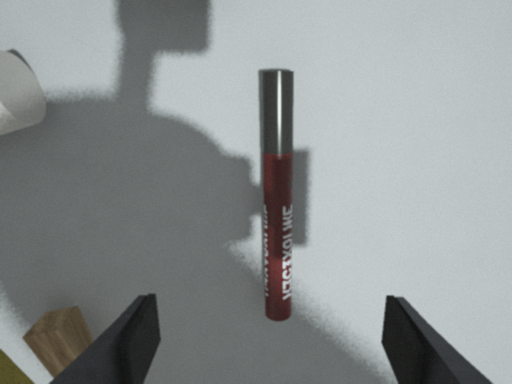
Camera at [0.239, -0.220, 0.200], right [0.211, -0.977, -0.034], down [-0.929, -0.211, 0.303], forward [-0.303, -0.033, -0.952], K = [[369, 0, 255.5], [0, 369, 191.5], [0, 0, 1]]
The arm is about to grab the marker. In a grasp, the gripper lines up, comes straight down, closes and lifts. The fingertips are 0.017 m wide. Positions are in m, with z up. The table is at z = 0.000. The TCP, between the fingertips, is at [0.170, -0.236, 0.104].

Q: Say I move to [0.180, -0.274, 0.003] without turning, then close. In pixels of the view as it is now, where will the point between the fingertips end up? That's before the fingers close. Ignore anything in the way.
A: [339, 203]

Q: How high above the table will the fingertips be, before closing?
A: 0.003 m

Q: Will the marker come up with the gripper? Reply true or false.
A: false

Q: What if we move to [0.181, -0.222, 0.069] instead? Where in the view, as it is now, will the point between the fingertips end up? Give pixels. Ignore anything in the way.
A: [241, 230]

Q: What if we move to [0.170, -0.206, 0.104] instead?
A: [173, 298]

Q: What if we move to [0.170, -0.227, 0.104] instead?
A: [242, 312]

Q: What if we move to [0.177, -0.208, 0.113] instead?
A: [178, 295]

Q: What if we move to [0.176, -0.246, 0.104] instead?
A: [305, 307]

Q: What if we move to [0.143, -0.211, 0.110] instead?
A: [172, 383]

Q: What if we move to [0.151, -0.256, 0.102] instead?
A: [316, 374]
